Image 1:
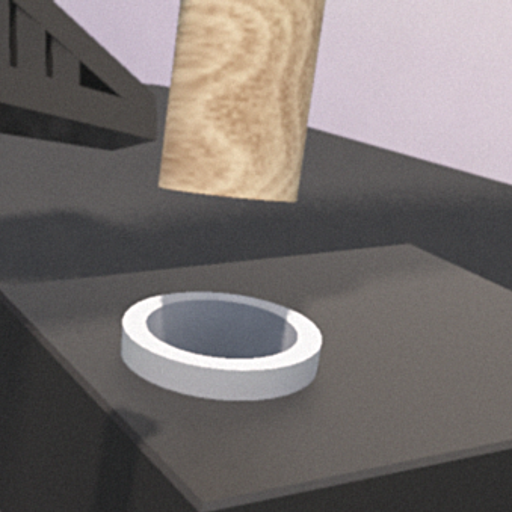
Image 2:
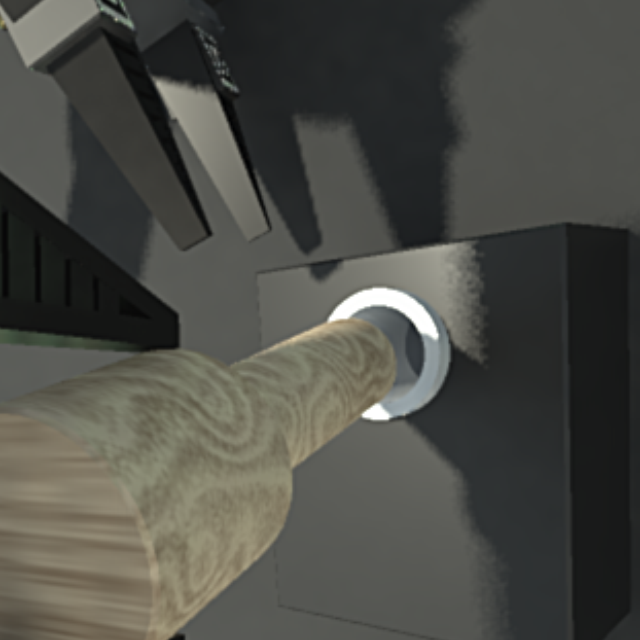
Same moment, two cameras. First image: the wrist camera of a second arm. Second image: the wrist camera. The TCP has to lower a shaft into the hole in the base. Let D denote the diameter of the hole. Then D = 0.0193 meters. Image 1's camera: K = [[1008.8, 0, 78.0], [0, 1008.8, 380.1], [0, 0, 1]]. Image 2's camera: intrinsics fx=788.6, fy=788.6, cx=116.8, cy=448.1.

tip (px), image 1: (226, 193)
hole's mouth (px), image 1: (221, 327)
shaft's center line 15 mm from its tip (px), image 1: (243, 65)
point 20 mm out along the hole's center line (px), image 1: (239, 171)
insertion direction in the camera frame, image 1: [-0.05, 0.90, 0.44]
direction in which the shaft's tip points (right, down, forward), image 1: [-0.10, 0.97, 0.23]
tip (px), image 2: (348, 365)
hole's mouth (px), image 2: (376, 354)
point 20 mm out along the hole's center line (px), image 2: (319, 363)
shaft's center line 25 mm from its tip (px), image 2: (290, 399)
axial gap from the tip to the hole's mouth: 16.3 mm
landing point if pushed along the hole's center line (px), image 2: (393, 358)
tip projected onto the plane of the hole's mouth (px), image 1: (213, 316)
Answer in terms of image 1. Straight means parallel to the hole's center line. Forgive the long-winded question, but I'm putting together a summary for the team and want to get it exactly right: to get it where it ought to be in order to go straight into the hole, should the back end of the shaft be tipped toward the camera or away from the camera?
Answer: Toward
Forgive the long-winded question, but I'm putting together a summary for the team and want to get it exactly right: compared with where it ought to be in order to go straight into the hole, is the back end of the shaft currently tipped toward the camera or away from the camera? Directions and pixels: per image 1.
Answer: Away
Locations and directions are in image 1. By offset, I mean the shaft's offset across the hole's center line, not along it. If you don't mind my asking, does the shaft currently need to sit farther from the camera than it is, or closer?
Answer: closer
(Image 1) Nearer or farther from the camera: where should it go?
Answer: nearer
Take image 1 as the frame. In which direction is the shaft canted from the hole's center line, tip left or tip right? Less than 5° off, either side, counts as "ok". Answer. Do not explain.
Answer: ok
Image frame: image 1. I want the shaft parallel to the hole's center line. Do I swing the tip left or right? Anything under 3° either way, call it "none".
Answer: none
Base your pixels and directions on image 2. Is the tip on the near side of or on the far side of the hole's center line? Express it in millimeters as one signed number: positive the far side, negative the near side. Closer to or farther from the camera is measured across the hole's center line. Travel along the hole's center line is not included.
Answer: -3.4
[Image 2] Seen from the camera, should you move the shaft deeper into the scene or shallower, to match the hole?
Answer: Deeper
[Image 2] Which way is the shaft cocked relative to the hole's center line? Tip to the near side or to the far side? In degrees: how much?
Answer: far side, 9°
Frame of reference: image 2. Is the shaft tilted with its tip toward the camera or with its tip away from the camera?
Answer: It's tilted 9° with its tip away from the camera.
